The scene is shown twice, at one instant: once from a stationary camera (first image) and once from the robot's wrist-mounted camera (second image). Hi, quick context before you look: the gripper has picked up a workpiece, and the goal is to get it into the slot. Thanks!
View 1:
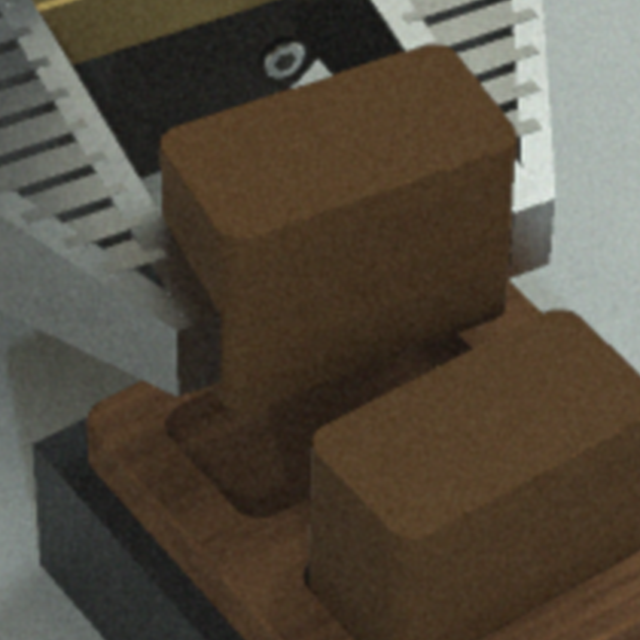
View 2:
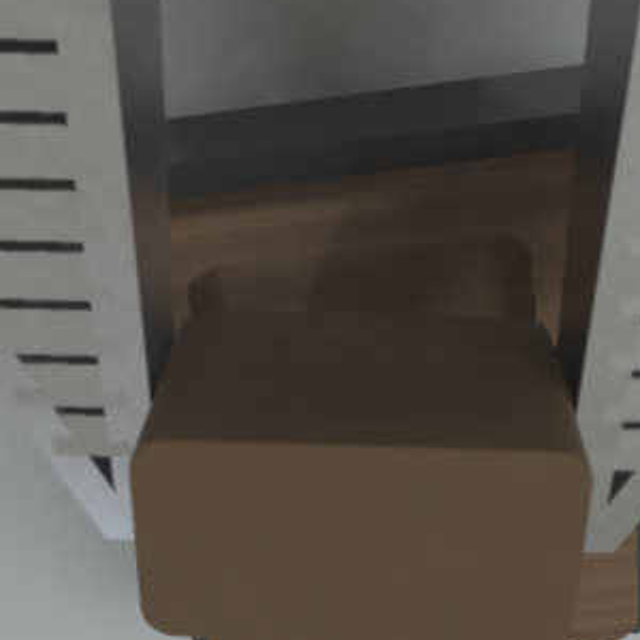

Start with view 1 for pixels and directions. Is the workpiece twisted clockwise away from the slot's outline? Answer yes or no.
Yes
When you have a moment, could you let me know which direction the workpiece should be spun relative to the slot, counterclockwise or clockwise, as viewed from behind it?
Counterclockwise
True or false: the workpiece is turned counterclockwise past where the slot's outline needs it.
False
